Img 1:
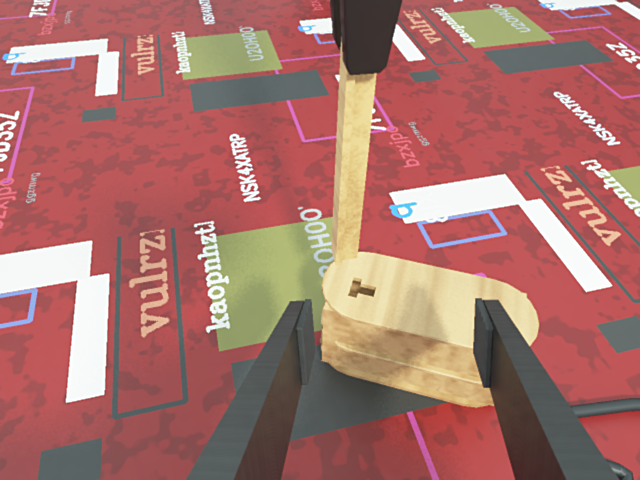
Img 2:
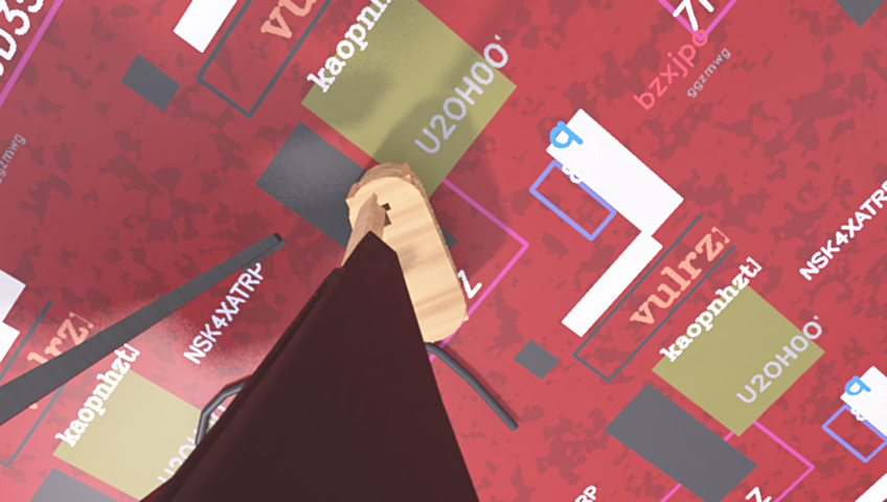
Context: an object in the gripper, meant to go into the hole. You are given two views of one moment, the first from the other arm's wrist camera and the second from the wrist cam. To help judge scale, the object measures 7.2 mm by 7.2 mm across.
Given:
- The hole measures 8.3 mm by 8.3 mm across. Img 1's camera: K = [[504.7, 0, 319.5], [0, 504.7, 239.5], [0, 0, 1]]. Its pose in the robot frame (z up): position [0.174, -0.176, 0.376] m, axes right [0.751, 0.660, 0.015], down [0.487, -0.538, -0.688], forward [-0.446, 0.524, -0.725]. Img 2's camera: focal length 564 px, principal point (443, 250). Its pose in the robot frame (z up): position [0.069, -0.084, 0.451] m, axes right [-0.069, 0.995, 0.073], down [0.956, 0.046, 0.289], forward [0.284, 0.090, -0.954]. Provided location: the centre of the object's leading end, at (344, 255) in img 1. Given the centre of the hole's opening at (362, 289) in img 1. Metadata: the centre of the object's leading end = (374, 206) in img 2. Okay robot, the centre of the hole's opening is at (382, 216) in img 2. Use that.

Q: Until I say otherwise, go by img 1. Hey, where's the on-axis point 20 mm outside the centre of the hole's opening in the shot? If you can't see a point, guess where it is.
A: (367, 247)
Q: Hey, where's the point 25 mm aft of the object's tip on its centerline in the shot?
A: (349, 195)
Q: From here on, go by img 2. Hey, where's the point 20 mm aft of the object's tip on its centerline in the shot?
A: (372, 220)
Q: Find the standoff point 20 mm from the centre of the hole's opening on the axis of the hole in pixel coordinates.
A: (380, 230)
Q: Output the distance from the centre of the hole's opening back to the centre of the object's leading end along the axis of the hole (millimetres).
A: 13.7 mm
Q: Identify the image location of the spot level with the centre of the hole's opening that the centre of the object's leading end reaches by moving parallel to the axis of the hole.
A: (376, 198)
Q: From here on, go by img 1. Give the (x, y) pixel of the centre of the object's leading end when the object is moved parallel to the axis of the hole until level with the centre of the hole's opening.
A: (342, 283)
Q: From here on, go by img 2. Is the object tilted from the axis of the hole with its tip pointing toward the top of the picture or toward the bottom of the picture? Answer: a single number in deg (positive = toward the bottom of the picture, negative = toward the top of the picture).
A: 0
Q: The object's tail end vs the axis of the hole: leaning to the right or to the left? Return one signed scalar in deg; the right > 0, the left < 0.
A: 0
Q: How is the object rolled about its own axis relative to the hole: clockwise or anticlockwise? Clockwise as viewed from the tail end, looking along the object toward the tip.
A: Anticlockwise
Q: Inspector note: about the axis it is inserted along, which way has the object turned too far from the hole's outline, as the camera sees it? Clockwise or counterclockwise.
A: counterclockwise
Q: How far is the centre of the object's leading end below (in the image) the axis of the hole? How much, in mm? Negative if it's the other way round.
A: -6.7
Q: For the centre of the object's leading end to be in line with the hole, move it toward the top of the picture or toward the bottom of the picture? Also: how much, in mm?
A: Down, 6.7 mm
